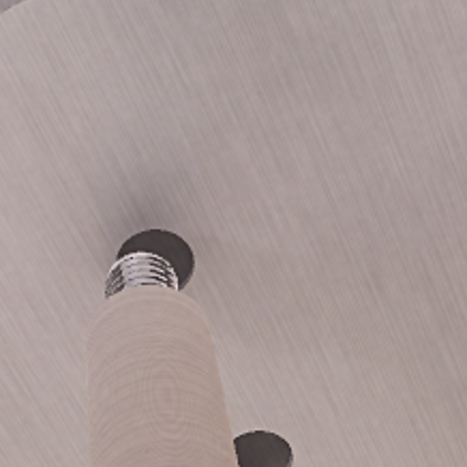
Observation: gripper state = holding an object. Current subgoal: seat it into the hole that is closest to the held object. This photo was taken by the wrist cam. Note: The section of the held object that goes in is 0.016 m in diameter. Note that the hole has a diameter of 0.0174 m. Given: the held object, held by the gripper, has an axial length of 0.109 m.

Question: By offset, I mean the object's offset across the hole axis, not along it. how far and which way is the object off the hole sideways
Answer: 3.4 mm left
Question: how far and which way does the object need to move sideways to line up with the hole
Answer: 3.4 mm right
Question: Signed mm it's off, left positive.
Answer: 3.4 mm
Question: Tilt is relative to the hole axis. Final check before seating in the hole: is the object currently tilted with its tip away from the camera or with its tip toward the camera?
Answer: It is tilted with its tip 1.9° toward the camera.
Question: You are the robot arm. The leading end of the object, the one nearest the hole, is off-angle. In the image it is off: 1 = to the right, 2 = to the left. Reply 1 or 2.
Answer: 2
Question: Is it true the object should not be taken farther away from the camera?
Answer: Yes
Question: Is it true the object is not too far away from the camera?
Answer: No
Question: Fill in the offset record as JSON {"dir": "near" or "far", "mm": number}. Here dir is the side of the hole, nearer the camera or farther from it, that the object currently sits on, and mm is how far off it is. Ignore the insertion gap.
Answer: {"dir": "far", "mm": 2.6}
